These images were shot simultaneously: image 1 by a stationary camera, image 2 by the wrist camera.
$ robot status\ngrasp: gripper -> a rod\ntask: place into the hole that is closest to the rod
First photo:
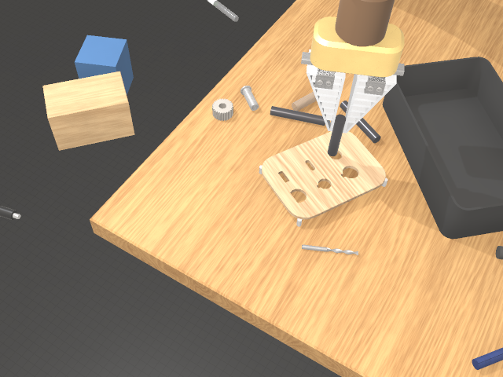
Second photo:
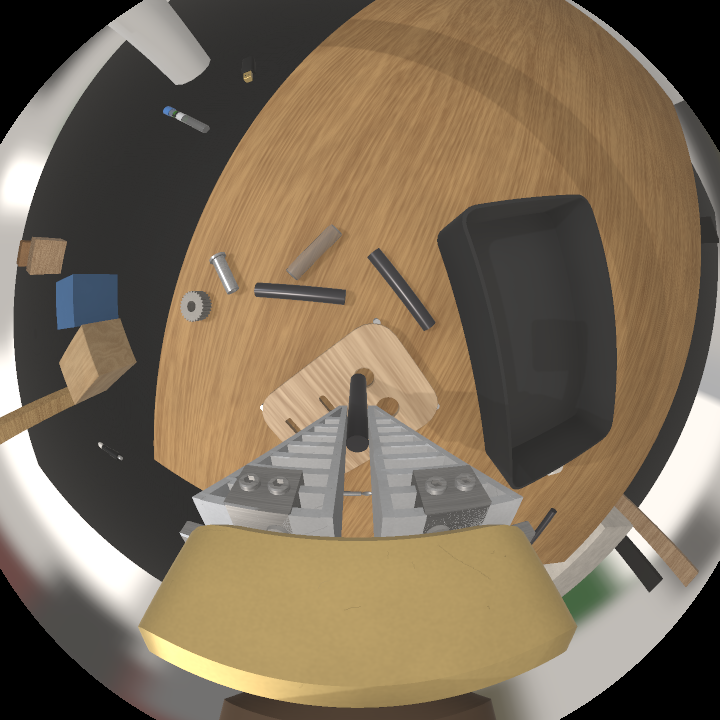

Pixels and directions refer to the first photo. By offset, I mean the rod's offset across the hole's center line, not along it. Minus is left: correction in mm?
4 mm
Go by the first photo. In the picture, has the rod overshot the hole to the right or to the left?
It has overshot to the left.
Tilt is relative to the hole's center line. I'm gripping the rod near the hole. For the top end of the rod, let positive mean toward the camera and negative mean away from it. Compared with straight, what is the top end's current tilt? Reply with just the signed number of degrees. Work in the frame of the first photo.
10
